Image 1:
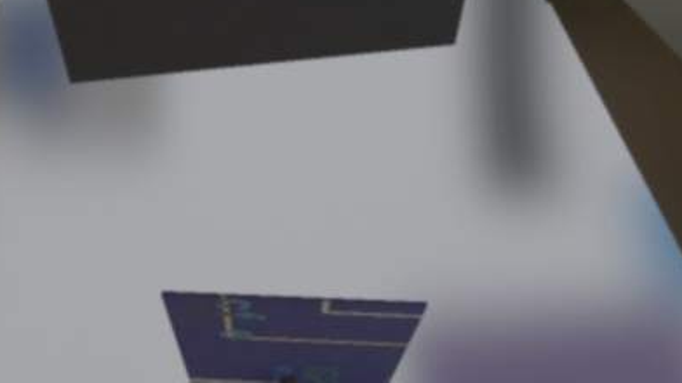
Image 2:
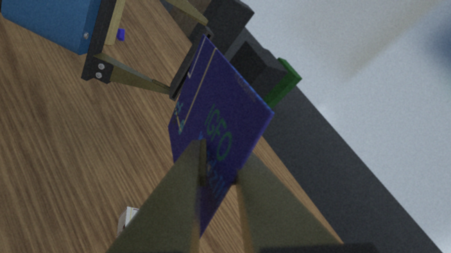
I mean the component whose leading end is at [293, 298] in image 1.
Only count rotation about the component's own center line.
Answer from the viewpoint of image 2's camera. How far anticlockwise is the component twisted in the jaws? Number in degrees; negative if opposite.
-27
